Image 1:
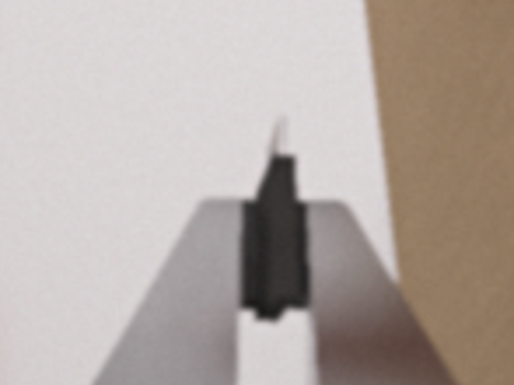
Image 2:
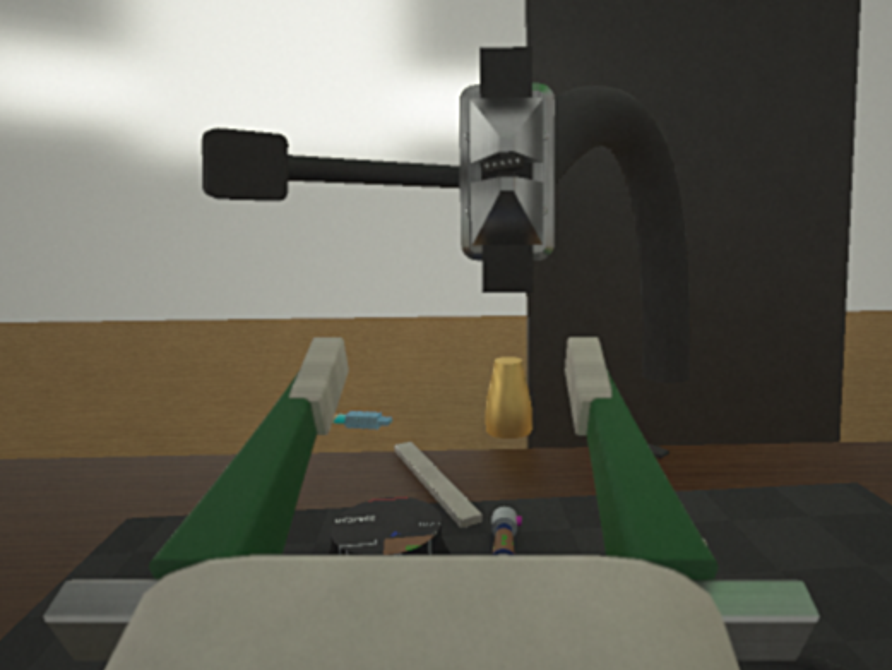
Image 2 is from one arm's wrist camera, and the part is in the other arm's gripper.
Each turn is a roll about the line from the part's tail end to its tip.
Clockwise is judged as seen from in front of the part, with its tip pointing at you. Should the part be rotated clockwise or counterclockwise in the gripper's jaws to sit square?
clockwise
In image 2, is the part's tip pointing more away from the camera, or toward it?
toward
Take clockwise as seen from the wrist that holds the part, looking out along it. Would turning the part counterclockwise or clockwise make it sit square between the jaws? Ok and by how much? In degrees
counterclockwise, 8°
